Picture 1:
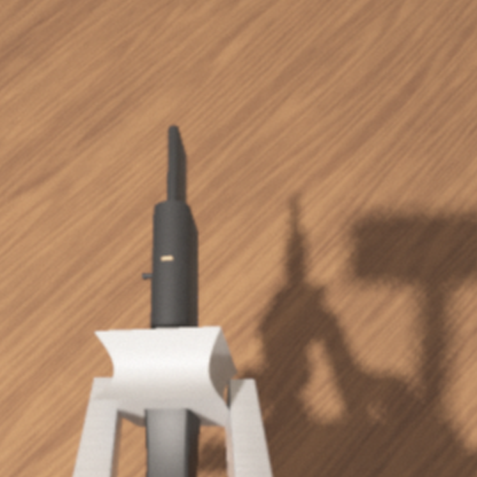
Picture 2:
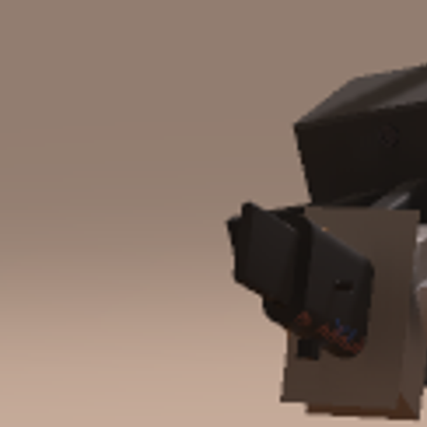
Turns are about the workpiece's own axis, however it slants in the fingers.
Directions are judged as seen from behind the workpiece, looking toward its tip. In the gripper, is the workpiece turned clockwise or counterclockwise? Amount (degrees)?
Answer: Counterclockwise, 10°

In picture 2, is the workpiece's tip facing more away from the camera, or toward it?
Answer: Toward

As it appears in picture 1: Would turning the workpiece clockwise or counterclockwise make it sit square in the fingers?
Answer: Clockwise
